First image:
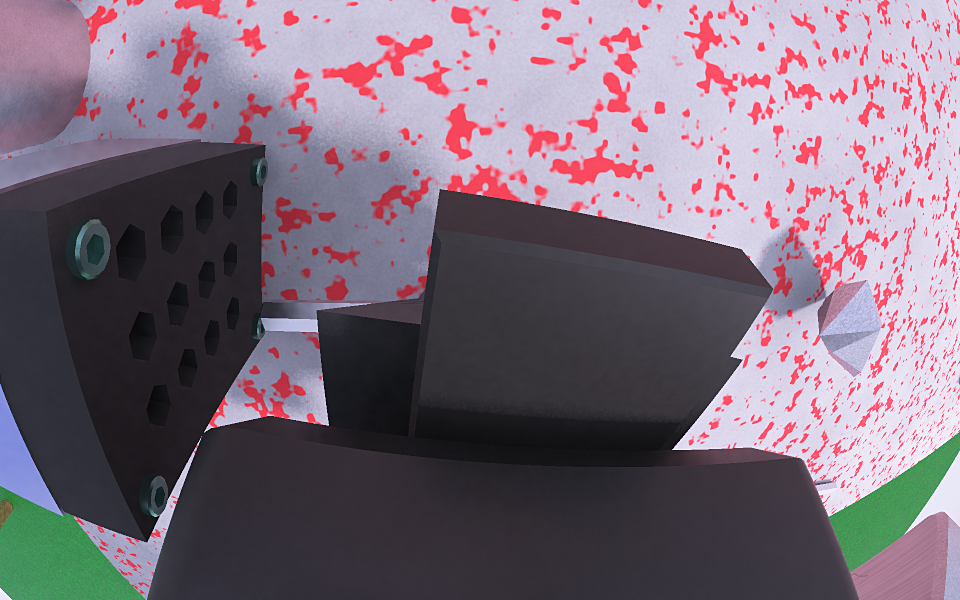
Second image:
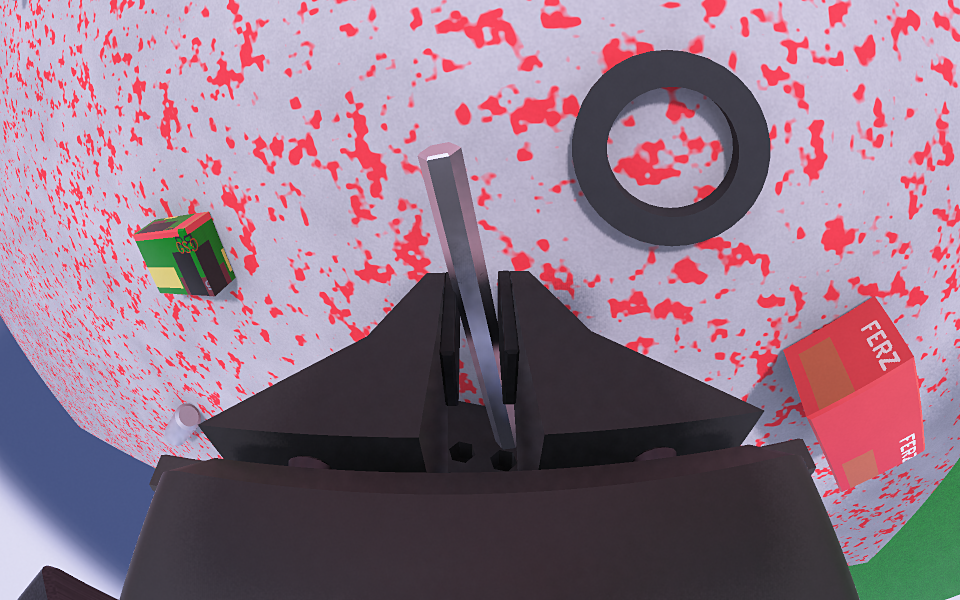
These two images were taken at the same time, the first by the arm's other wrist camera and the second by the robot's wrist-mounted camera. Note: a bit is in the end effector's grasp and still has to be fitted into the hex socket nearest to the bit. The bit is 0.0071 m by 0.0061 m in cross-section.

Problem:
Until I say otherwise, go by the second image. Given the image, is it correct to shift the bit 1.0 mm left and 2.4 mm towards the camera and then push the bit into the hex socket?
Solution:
Not yet. Tilt the bit's tail end 10 degrees right and 4 degrees away from the camera, pivoting on its tip. Turn it 16 degrees clockwise, as seen from its tail end. Then make that move, and guide it straight in.
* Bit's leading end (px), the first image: [266, 314]
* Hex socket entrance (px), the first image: [233, 313]
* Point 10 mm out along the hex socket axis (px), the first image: [275, 319]
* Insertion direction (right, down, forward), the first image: [-0.98, -0.11, -0.18]
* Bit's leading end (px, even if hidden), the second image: [508, 440]
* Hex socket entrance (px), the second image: [503, 460]
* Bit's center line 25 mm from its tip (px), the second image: [494, 383]
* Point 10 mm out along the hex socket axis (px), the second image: [504, 440]
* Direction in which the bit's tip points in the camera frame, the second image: [0.17, 0.76, 0.62]
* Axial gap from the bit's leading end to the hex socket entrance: 6.9 mm
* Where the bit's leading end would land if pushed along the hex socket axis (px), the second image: [507, 453]
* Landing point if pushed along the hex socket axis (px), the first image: [237, 311]
